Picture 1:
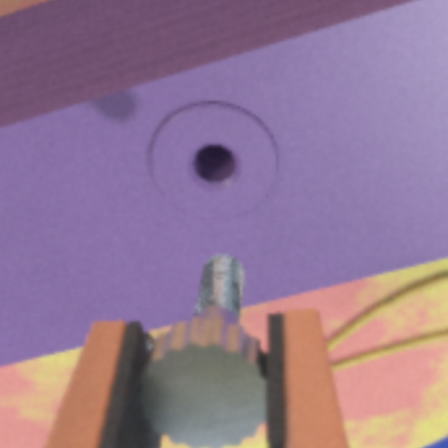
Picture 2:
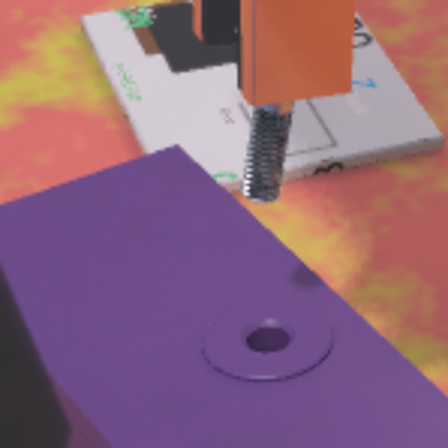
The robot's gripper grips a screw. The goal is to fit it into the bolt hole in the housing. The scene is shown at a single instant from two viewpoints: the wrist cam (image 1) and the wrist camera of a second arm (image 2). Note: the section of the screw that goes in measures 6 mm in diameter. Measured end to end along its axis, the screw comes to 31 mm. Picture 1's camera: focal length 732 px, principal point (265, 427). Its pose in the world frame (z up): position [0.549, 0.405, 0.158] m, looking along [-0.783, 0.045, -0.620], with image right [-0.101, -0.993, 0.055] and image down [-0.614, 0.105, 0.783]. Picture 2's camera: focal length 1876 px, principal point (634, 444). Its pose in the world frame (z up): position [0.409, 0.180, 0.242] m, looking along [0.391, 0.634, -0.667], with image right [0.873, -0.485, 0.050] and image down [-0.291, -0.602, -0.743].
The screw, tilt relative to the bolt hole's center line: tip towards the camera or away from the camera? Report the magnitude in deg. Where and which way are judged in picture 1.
away, 14.1°

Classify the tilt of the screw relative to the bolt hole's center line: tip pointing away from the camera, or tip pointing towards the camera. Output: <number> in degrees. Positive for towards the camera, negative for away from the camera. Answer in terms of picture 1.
-14.1

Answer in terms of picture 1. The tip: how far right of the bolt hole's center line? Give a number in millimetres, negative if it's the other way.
1.0

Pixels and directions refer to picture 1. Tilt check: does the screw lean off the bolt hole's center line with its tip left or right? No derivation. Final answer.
right

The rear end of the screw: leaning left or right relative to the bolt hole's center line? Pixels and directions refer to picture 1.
left

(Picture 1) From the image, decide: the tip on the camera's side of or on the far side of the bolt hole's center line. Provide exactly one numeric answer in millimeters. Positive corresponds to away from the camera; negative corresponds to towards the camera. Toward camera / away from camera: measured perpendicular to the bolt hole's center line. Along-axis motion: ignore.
-0.8

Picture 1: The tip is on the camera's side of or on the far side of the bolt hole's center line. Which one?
camera's side
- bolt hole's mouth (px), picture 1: (214, 167)
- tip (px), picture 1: (223, 272)
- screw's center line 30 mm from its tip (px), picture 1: (205, 393)
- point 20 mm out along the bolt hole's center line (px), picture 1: (216, 242)
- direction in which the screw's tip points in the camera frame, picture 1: [0.02, -0.61, 0.79]
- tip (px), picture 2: (259, 195)
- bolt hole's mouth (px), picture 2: (267, 335)
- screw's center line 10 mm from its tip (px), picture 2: (269, 136)
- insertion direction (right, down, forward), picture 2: [-0.05, 0.74, 0.67]
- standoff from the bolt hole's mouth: 28.0 mm
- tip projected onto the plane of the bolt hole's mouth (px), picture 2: (274, 338)
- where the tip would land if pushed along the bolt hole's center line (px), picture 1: (220, 162)

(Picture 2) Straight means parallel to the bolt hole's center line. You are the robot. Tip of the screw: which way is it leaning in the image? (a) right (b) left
b

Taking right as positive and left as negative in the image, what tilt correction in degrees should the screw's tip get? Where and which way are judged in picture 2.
13.0°
